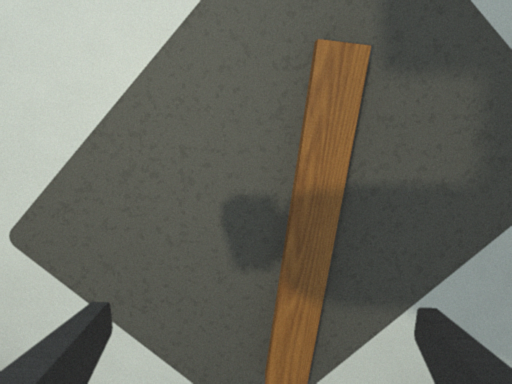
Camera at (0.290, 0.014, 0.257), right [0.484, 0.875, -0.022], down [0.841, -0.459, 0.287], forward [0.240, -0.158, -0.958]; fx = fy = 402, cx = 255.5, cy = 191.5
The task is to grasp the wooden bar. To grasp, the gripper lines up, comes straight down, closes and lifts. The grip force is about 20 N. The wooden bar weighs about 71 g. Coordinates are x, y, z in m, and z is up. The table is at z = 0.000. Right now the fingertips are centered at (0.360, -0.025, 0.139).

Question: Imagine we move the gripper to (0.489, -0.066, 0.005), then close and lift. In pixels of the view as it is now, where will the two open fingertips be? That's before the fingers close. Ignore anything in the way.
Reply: (230, 365) and (367, 368)

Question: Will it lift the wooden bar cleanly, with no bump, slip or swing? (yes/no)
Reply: yes
